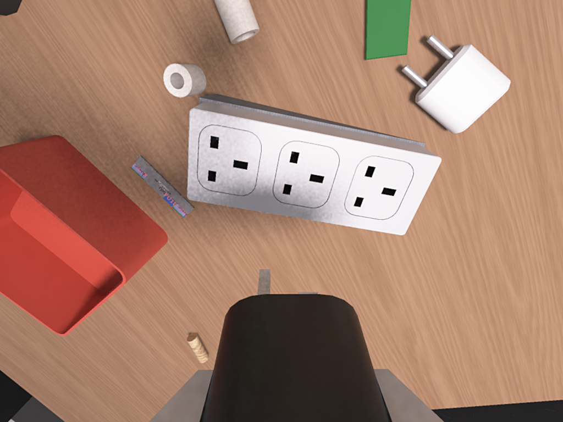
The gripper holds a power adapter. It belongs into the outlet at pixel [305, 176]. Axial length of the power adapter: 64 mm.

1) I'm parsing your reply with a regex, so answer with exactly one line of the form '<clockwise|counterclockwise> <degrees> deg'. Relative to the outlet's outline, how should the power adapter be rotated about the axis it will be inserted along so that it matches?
clockwise 11 deg
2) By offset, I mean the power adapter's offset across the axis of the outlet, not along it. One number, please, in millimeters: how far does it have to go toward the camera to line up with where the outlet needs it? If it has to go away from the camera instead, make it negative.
+16.9 mm
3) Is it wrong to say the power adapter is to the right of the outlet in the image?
Yes
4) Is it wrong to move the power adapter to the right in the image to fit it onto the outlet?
No
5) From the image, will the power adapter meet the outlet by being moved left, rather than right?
No
